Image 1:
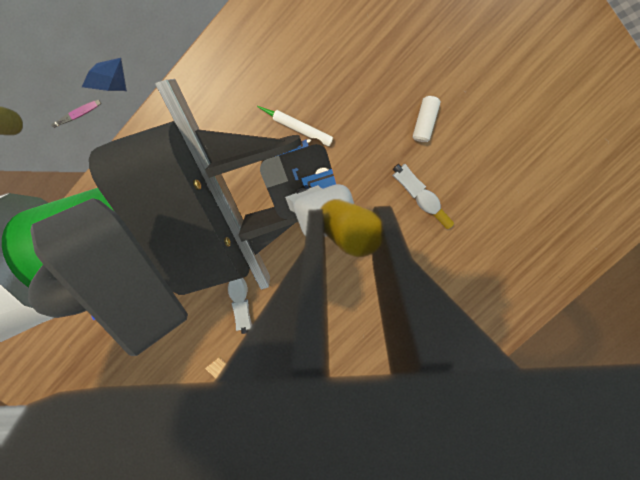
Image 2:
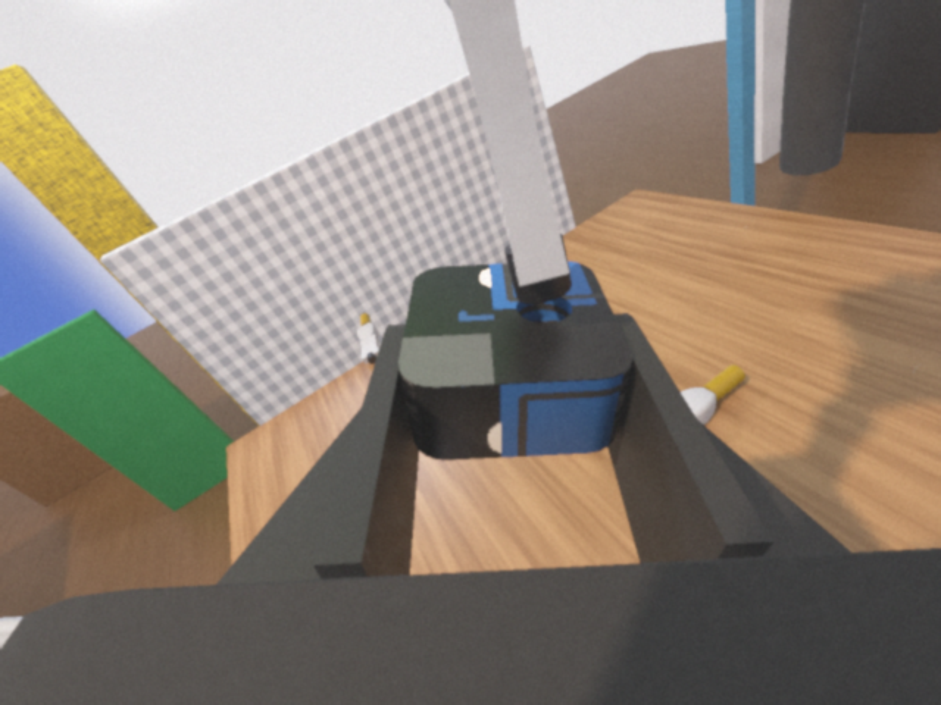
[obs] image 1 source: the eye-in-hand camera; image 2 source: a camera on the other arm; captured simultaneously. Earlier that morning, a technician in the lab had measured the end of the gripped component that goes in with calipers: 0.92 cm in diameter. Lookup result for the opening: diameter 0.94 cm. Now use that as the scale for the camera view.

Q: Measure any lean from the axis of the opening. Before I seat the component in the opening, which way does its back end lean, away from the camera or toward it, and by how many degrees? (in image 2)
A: Away from the camera, by 8 degrees.
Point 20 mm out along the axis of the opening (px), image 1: (308, 208)
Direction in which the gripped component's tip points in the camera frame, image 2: [0.27, 0.85, 0.45]
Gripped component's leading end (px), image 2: (544, 292)
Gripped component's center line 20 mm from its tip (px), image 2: (515, 162)
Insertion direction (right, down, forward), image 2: [0.04, 0.78, 0.62]
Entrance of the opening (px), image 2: (544, 307)
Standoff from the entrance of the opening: 4 mm
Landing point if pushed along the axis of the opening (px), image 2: (542, 314)
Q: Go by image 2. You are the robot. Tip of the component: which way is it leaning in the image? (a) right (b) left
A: a
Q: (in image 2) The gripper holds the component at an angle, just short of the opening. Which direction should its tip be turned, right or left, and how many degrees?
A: Left, 15 degrees
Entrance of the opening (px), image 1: (306, 193)
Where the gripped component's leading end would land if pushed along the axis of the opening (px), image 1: (302, 193)
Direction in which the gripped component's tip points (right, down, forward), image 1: [-0.23, -0.23, 0.95]
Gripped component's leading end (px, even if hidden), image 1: (302, 196)
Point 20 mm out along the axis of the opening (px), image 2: (550, 189)
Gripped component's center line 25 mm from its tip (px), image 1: (310, 202)
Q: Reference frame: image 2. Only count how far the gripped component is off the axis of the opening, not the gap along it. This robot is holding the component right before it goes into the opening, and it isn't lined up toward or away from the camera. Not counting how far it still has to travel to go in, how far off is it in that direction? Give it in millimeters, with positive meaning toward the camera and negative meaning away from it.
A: +2 mm
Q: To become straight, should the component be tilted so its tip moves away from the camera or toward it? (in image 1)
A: It should be tilted so its tip moves toward the camera.
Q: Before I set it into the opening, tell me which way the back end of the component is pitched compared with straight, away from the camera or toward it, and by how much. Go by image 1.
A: Toward the camera by 15°
